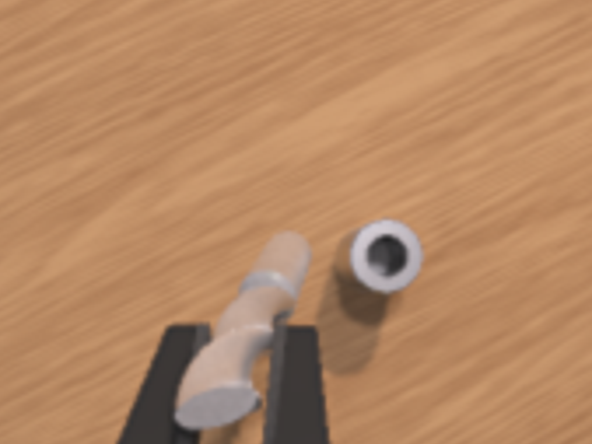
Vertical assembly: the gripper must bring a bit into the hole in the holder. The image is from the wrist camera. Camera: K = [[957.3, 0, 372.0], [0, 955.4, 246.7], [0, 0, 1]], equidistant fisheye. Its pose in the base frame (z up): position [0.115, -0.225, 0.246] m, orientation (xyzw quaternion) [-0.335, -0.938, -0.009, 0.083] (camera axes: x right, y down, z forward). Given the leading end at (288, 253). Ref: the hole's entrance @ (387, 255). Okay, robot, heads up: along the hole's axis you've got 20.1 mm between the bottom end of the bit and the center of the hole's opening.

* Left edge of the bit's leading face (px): (269, 253)
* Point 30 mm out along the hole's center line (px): (413, 251)
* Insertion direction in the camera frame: [-0.16, 0.04, 0.99]
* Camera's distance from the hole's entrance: 22.0 cm
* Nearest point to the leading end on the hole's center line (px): (404, 253)
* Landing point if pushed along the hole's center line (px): (281, 256)
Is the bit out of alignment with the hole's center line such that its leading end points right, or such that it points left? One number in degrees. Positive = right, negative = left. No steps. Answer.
9.1
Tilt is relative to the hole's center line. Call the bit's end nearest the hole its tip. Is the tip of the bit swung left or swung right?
It's swung right.
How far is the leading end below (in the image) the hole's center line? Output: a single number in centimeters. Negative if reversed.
0.03
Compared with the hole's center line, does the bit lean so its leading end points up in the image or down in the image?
Up
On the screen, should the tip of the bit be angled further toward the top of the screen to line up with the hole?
No
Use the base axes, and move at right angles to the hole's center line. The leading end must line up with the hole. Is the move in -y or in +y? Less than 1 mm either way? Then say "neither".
+y
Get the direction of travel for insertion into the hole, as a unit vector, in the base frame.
[0.00, 0.00, -1.00]
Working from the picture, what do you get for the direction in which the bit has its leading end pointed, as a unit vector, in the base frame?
[-0.26, -0.06, -0.96]
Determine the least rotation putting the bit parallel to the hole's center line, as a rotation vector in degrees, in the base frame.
[4, -15, 0]
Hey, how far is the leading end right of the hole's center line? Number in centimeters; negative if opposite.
-2.42
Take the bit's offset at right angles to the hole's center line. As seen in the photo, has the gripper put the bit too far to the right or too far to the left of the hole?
It has put it too far to the left.
